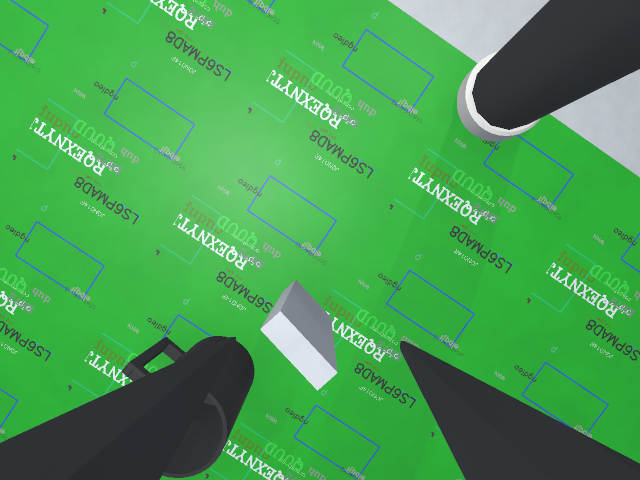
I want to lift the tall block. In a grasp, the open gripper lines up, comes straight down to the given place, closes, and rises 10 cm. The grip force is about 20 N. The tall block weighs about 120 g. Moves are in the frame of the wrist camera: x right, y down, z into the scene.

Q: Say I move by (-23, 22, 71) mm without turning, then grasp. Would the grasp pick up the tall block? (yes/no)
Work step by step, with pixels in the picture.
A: Open fingertips: (236, 333) and (345, 335)
Their height above the table: 84 mm
Way in: clear.
The fingers overlap it by 30 mm from their tips.
Width at the pads: 39 mm
Once gripped, the pads press on it head-on.
Weight: about 120 g
Center of mass: (304, 322), 2 mm horizontally from the middle of where it's gripped
The pads can hold that.
Answer: yes

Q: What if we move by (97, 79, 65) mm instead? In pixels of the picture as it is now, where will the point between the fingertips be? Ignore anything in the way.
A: (437, 405)

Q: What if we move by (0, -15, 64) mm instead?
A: (318, 292)

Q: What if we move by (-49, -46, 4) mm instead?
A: (232, 260)

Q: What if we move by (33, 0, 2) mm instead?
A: (376, 341)

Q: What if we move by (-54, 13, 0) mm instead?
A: (220, 366)

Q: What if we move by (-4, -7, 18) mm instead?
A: (311, 320)

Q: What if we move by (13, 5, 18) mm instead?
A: (337, 338)

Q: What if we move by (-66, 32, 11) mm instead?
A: (207, 389)
